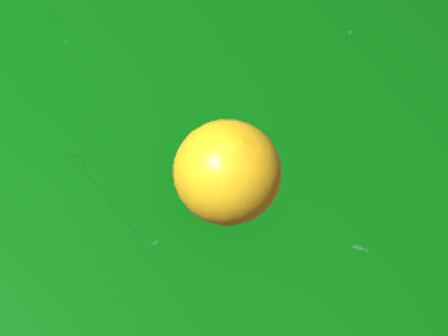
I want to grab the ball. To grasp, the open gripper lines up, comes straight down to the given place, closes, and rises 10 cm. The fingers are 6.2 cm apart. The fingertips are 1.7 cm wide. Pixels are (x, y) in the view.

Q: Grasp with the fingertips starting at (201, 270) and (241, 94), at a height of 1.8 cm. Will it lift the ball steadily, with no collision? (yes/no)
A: yes
